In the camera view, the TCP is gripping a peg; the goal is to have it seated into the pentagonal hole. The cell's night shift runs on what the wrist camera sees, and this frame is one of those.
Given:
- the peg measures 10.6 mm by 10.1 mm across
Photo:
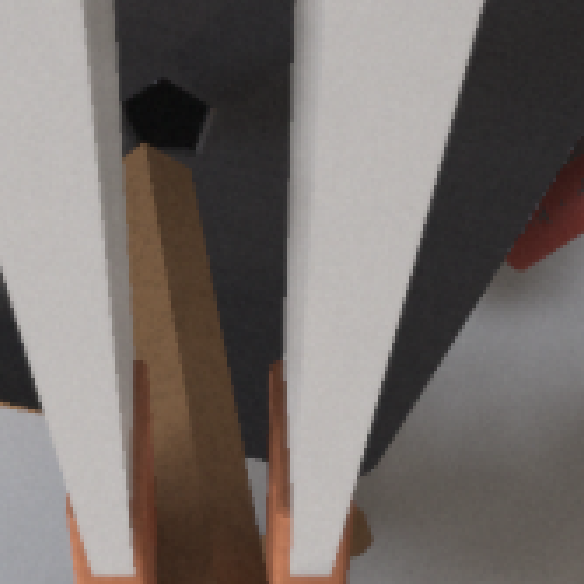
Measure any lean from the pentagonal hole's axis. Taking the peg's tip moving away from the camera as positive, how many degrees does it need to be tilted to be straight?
-8.1°

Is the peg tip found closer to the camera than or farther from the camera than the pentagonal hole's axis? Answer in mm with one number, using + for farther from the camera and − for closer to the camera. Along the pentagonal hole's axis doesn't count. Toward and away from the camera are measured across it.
+0.7

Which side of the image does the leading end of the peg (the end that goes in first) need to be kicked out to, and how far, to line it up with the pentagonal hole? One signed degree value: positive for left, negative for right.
-7.7°

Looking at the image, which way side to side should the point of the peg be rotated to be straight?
Right
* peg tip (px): (147, 184)
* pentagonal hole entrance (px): (166, 121)
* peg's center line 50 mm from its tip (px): (195, 484)
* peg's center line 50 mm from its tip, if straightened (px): (127, 526)
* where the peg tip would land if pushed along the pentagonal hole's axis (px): (150, 124)
